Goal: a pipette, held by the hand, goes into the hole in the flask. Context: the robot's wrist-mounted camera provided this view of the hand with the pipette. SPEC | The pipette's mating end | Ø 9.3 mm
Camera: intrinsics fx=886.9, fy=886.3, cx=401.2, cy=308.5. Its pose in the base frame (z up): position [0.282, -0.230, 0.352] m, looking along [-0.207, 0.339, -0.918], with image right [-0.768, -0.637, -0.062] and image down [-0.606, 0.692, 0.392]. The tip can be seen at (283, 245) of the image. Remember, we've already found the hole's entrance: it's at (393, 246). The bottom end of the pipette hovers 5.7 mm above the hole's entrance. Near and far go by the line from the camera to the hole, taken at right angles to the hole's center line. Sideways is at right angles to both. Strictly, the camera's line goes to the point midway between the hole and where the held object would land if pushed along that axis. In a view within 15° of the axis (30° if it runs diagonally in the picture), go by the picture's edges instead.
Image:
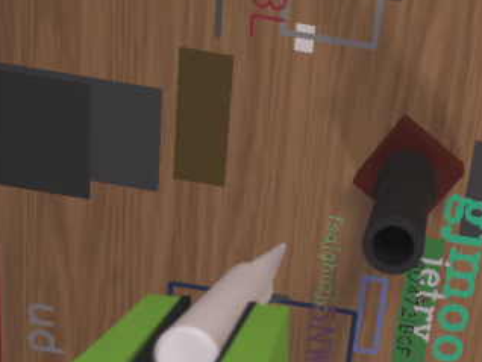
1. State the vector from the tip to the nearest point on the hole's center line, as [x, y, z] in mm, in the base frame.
[-25.9, -19.6, 0.0]
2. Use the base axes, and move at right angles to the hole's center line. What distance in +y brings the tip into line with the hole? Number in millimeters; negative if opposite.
-19.6
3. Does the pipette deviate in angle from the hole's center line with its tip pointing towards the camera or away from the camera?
Away
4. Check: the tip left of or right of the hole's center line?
Left
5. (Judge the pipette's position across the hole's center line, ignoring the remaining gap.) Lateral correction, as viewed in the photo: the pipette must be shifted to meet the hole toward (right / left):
Right
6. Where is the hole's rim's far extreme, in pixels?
(385, 264)
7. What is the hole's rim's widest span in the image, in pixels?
43 px
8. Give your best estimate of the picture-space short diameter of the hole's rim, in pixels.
40 px
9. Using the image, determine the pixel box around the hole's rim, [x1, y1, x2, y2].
[371, 225, 414, 266]
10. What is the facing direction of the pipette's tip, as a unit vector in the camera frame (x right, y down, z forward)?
[0.03, -0.25, 0.97]
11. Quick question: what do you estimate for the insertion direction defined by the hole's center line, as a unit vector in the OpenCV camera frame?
[0.06, -0.39, 0.92]
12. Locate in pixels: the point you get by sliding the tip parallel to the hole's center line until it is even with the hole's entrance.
(287, 239)
